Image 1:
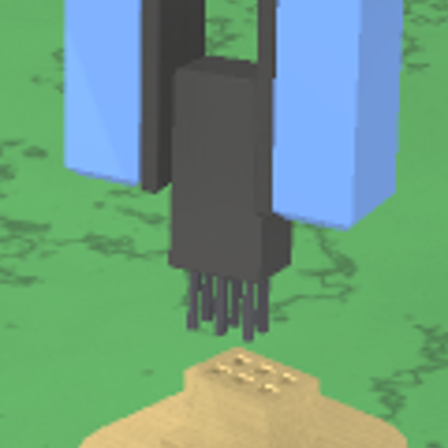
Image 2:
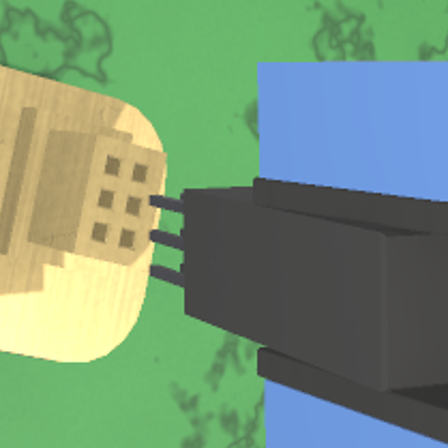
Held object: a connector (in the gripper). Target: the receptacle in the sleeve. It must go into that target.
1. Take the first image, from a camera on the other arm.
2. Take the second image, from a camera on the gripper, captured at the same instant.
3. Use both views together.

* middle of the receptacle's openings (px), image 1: (252, 374)
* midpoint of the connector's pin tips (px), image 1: (227, 330)
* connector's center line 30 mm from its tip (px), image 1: (237, 76)
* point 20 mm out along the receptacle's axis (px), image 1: (256, 214)
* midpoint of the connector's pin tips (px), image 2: (169, 234)
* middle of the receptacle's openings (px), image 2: (121, 202)
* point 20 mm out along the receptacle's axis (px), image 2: (267, 230)
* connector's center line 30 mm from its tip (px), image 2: (418, 306)
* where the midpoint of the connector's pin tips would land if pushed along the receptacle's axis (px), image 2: (132, 226)
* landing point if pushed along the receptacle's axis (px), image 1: (226, 374)
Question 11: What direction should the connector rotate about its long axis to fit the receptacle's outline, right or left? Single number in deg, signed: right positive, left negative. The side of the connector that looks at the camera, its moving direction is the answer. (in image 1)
-15
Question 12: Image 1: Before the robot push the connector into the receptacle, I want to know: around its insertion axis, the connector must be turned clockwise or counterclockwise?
Clockwise
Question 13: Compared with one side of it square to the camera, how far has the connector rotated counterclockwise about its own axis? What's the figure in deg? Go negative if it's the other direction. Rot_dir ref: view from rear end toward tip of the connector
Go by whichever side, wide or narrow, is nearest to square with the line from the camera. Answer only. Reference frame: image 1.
-26
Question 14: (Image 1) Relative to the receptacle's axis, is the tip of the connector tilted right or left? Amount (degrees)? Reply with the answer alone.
left, 1°
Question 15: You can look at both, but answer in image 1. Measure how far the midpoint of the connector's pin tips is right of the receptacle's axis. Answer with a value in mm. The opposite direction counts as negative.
-2.9
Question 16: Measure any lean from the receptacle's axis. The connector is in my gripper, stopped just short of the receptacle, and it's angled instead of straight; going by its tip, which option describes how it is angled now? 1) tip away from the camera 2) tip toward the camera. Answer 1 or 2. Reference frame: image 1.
2
